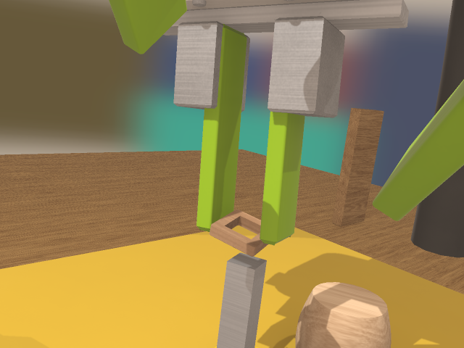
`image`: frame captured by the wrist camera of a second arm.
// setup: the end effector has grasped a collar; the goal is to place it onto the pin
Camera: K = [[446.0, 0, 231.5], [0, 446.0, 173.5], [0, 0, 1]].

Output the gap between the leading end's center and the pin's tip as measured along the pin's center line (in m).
0.0078 m
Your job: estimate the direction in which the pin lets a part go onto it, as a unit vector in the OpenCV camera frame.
[-0.11, 0.97, 0.20]
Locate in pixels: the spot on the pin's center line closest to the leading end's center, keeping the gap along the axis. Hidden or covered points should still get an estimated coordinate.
(249, 241)
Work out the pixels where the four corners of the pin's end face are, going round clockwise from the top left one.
(227, 261), (240, 252), (266, 260), (254, 269)
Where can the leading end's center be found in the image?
(243, 236)
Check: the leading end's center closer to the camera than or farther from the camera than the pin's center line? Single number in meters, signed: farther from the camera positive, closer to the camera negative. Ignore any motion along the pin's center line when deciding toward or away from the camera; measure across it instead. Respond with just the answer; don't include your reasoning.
0.0048
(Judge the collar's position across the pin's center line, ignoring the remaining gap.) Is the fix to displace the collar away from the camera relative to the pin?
No
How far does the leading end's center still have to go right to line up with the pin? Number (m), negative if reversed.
0.0028
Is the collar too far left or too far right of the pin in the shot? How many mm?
Left, 2.8 mm
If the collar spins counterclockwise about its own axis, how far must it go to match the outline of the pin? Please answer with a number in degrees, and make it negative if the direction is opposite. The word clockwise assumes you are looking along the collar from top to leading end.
3
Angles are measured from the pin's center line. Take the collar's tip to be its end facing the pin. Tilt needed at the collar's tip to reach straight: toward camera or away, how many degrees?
Toward, 11°
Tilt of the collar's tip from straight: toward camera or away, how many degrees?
Away, 11°
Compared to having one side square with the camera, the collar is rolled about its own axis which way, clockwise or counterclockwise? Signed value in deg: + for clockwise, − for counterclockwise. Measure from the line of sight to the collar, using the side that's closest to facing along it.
23
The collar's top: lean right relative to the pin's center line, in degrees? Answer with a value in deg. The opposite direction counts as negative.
6
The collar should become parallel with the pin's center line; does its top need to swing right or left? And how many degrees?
left, 6 degrees
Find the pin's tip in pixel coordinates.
(247, 260)
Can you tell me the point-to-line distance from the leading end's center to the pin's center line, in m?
0.0056 m
